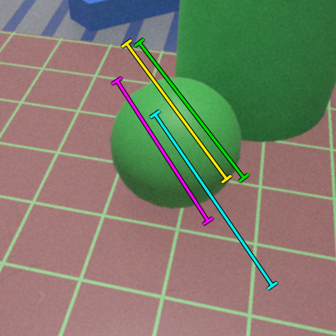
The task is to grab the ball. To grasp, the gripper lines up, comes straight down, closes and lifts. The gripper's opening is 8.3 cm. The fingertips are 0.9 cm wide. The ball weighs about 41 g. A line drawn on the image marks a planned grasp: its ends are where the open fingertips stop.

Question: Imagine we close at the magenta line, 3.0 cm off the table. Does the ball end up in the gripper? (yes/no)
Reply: yes
